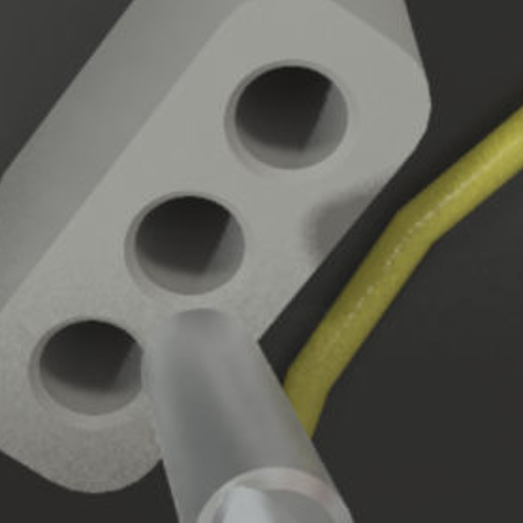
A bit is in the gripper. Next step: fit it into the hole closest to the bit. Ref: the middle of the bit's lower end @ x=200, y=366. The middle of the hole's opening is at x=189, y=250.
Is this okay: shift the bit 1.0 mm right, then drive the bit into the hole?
No. That move goes the wrong way. Swing the bit's back end 5° left and 17° farther from the camera, pivoting on its leading end. Shift the bit 1.0 mm left. Then slide it straight in.
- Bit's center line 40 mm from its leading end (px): x=250, y=490
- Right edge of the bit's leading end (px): x=249, y=365
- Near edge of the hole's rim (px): x=189, y=200
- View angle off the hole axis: 27°
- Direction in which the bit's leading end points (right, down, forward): [-0.05, -0.04, 1.00]
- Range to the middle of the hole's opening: 22.3 cm
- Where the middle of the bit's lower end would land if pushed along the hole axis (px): x=199, y=250
